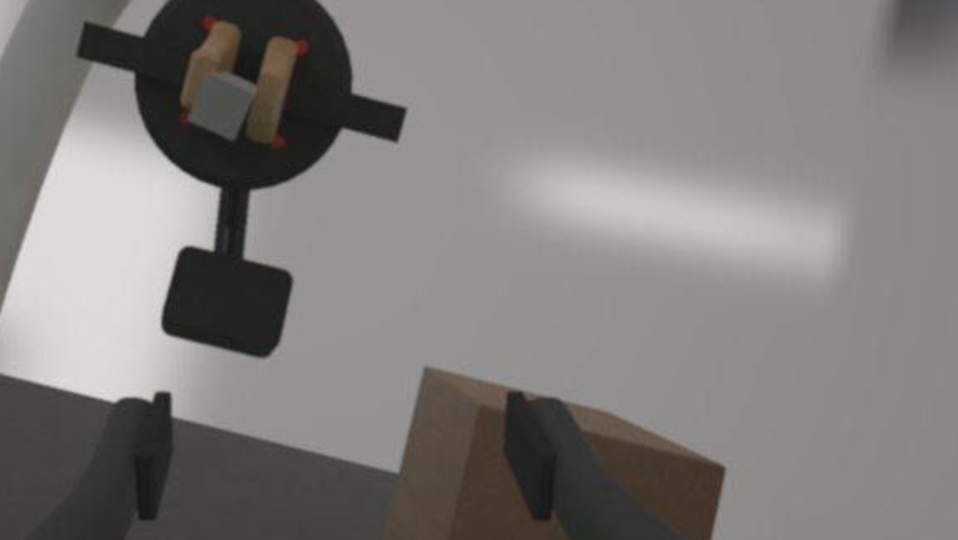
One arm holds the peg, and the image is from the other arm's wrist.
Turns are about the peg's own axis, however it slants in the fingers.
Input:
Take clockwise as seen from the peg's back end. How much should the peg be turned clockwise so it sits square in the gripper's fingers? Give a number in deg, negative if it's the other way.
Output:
10
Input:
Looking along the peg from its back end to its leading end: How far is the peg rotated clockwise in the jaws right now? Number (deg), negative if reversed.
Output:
-10
